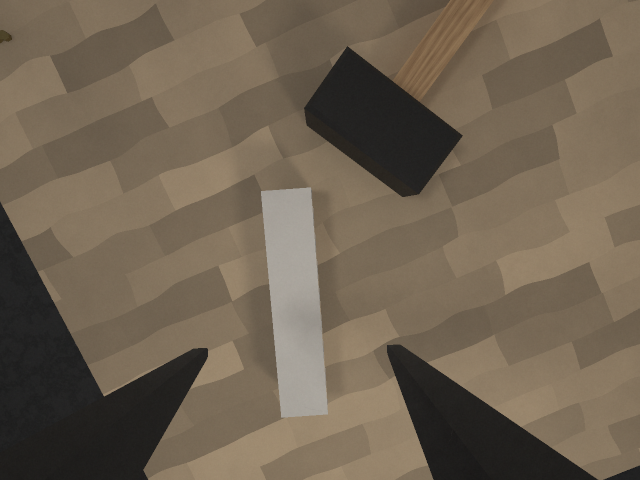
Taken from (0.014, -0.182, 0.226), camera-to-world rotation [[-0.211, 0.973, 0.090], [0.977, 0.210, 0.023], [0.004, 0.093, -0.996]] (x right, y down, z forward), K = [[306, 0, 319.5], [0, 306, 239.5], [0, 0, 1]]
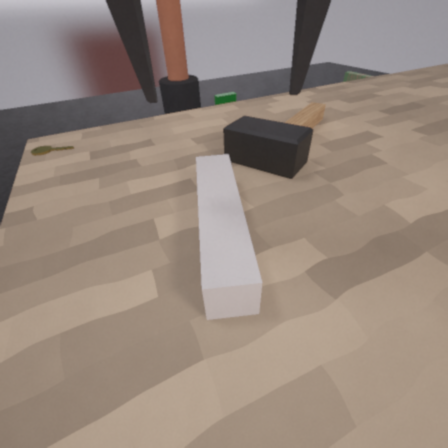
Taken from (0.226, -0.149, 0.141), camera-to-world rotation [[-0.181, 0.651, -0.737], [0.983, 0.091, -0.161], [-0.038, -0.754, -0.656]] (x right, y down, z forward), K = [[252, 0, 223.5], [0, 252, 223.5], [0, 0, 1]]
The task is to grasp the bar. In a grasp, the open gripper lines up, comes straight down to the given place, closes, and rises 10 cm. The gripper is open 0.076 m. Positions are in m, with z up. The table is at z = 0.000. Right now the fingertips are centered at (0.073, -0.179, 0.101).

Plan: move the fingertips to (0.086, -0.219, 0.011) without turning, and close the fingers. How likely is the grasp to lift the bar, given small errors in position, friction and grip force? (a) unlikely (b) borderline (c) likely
a
